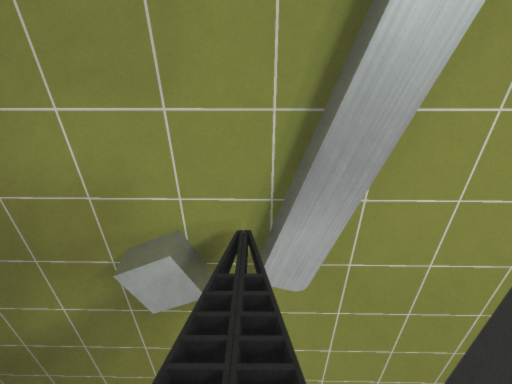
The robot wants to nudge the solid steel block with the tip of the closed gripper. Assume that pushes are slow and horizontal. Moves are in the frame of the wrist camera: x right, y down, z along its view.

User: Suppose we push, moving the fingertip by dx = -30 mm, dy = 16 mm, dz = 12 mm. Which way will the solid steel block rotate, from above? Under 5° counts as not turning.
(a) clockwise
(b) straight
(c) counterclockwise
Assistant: b

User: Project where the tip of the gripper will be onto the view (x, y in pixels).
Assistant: (182, 267)
